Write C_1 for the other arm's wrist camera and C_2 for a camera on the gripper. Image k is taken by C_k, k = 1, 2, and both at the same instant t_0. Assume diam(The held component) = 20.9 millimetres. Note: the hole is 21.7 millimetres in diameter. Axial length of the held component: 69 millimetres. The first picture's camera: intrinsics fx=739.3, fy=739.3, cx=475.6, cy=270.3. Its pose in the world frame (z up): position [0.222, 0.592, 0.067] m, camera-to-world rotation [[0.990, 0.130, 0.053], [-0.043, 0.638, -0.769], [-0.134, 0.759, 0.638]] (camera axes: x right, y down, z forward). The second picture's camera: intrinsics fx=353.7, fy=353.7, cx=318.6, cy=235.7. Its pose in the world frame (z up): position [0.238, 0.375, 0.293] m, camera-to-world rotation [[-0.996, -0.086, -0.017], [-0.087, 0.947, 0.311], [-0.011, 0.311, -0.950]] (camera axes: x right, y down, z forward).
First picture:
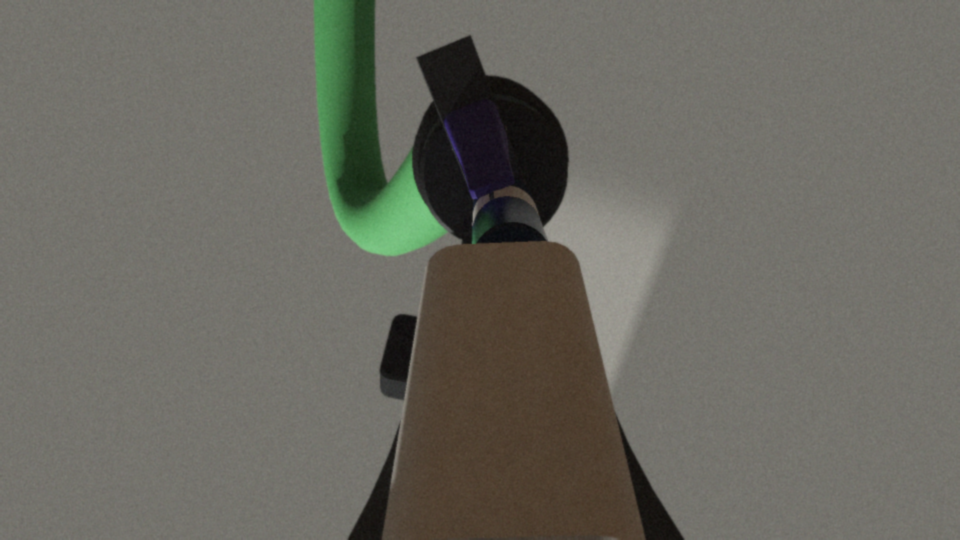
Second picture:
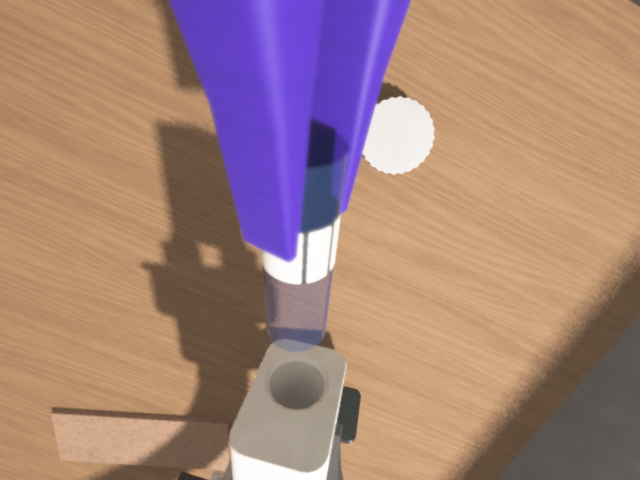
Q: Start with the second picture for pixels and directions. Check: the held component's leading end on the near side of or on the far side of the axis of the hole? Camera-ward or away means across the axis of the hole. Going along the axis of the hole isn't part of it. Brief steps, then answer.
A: Tip at [296, 326], hole at [297, 380]
Gap along the axis ≈ 27.3 mm
Pushed straight in, it lands at [292, 378]
Its miss has a component of 2.4 px to the far side
Scale that way ≈ 2.2 px/mm
Offset = 2.4 / 2.2 = 1.1 mm
Answer: far side
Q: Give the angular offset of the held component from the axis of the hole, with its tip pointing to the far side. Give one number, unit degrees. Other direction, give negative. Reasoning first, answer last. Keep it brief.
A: Tip at [296, 326]
30 mm back along its center line: [298, 267]
If it were straight, that would be at [301, 255]
The difference has a component of 10.6 px to the near side
At about 1.87 px/mm, that's 10.6 / 1.87 = 5.7 mm
Its tail end leans asin(5.7 / 30) = 11° that way, so its tip points to the far side
Answer: 11
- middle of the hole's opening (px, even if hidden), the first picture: [506, 321]
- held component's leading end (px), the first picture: [512, 262]
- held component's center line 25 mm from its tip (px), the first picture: [508, 238]
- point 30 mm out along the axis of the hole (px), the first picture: [504, 260]
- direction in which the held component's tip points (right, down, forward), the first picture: [0.00, 0.29, -0.96]
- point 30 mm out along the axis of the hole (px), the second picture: [301, 323]
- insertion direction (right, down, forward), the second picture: [-0.08, 0.86, 0.50]
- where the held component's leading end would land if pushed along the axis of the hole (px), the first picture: [515, 318]
